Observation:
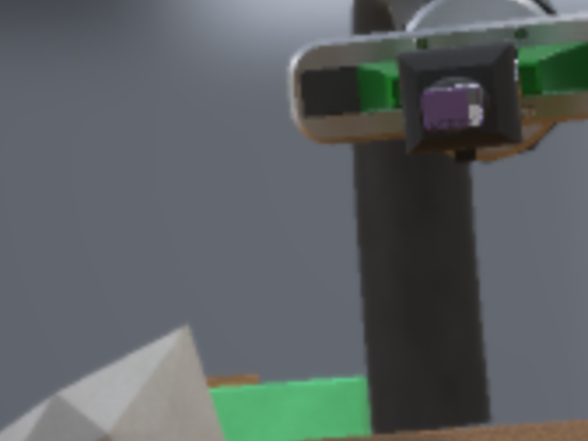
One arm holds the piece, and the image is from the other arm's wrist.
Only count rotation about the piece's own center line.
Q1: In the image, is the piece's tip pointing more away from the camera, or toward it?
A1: toward

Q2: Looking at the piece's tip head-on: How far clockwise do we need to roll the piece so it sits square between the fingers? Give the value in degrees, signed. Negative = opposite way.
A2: 0
